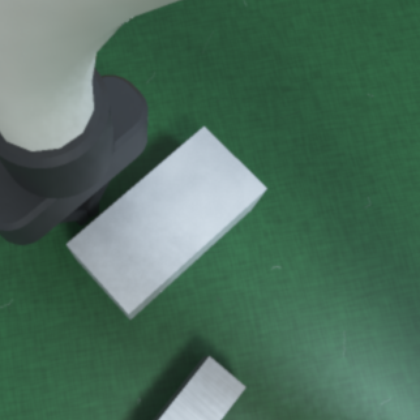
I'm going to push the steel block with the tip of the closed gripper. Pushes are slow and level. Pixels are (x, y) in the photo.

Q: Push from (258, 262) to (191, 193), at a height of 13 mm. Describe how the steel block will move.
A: It slides, and turns counterclockwise by about 30° (seen from above).
